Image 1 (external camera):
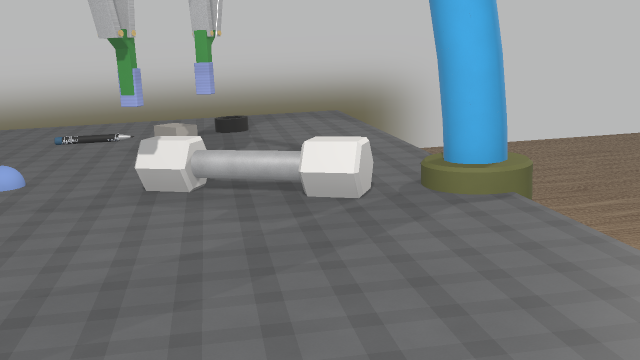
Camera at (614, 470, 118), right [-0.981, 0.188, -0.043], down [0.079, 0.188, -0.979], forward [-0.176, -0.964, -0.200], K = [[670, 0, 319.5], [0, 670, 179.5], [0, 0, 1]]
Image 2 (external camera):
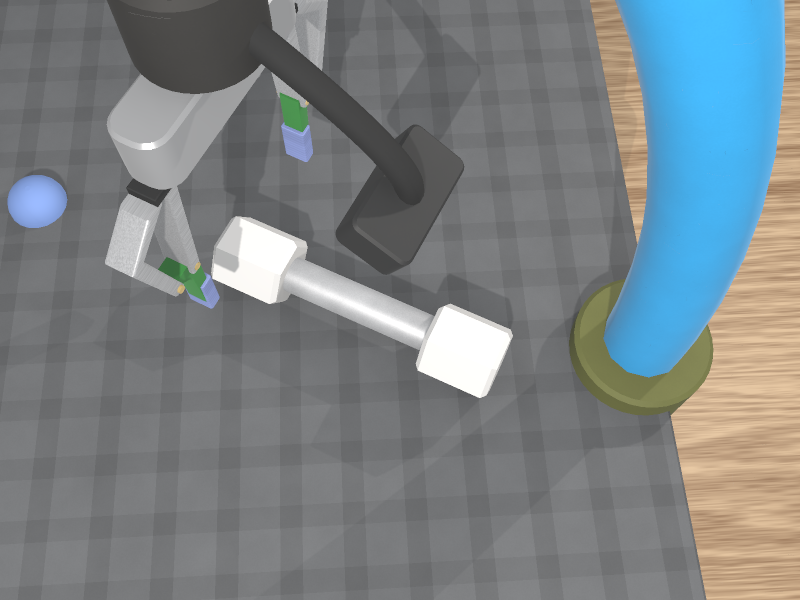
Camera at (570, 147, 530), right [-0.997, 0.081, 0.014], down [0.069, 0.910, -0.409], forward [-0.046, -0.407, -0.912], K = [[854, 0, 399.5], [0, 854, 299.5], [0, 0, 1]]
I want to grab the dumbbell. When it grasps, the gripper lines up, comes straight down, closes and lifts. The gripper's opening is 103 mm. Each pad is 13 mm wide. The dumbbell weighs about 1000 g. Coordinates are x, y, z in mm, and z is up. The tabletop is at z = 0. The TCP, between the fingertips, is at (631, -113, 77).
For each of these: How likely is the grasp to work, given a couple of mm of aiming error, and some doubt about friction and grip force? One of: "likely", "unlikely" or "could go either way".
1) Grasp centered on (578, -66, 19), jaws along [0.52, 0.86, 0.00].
likely
